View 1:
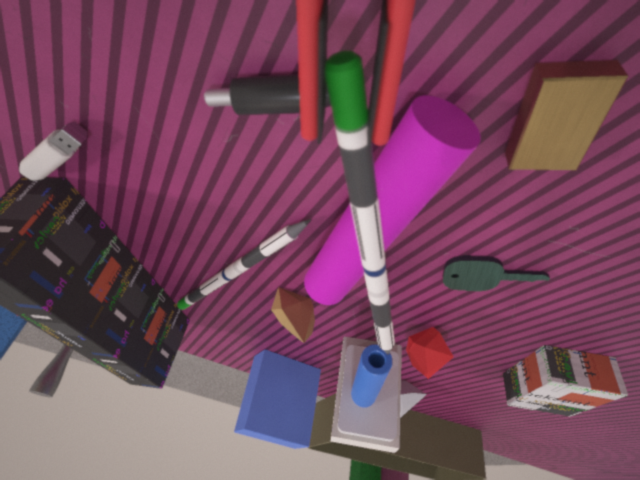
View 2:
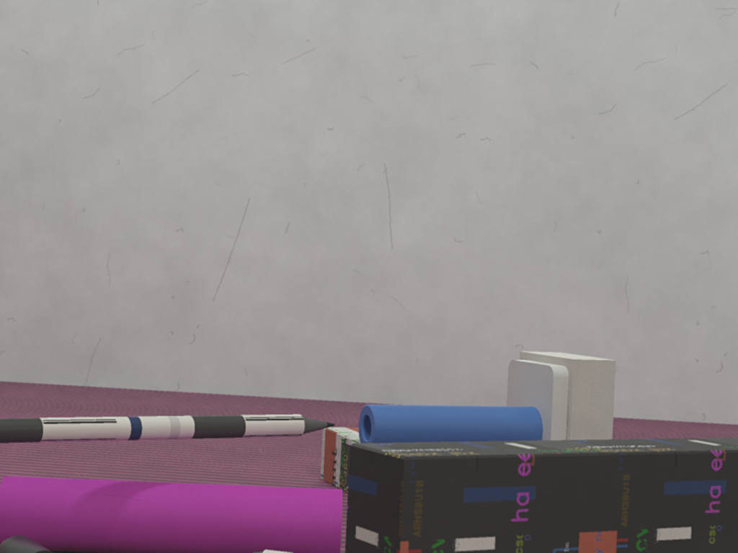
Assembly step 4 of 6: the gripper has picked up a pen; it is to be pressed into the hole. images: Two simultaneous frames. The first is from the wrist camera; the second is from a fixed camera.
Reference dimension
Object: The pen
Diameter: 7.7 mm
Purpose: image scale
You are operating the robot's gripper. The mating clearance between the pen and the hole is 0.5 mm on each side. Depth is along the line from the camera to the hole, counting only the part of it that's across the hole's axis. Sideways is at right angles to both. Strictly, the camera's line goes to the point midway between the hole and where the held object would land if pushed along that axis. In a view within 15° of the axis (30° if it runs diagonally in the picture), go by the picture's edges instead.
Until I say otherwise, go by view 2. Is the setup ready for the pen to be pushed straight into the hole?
No. Tilt the pen's back end 12° away from the camera, pivoting on its leading end. Shift the pen 0.10 cm down in the image and 0.41 cm towards the camera. Then push it straight in.
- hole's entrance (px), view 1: (376, 359)
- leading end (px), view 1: (388, 354)
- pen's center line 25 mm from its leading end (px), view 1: (384, 332)
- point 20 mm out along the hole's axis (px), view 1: (382, 344)
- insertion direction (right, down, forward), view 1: [-0.01, 0.61, 0.79]
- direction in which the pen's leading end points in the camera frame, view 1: [0.20, 0.62, 0.75]
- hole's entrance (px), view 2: (366, 428)
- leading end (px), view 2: (334, 424)
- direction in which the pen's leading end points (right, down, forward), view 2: [0.84, 0.04, 0.55]
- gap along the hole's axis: 1.07 cm
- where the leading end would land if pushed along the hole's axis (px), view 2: (362, 425)
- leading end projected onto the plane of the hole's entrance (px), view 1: (384, 361)

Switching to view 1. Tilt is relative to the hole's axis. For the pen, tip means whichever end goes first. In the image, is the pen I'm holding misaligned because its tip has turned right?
Yes

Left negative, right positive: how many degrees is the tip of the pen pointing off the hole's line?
12°

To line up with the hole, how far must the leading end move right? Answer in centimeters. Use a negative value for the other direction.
-0.42
